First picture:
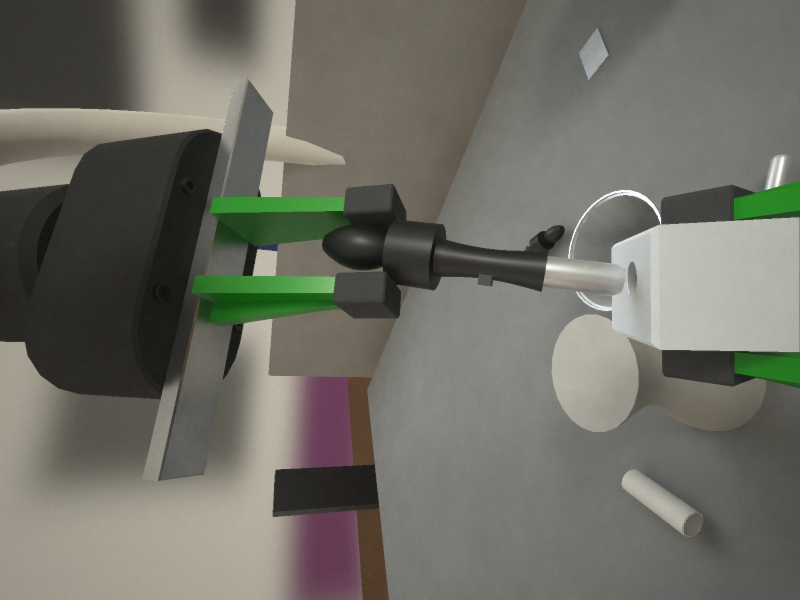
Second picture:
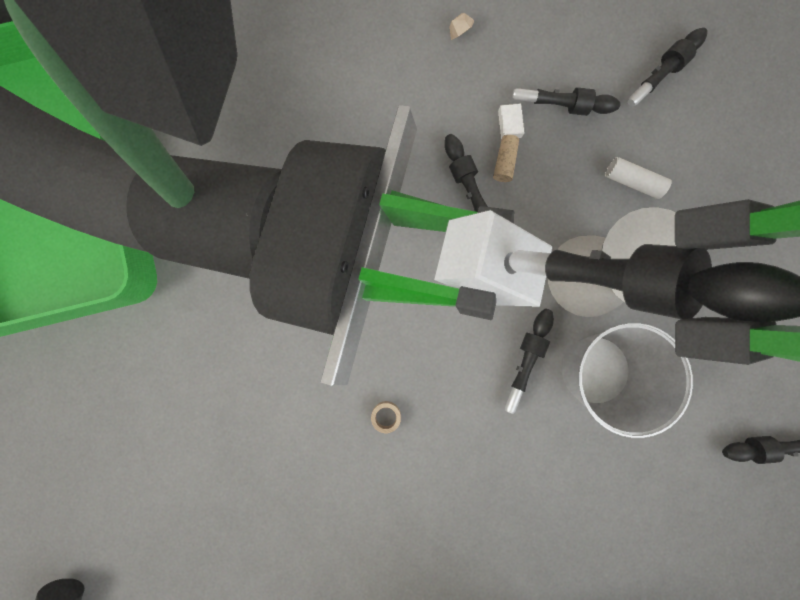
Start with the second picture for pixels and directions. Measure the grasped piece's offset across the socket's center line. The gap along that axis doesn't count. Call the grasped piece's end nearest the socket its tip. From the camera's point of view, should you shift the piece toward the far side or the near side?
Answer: The far side

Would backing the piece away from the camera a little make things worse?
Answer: No

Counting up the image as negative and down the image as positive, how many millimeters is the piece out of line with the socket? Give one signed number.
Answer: -1 mm

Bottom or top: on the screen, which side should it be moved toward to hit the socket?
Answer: bottom

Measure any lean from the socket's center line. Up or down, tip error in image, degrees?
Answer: Up 10.0°
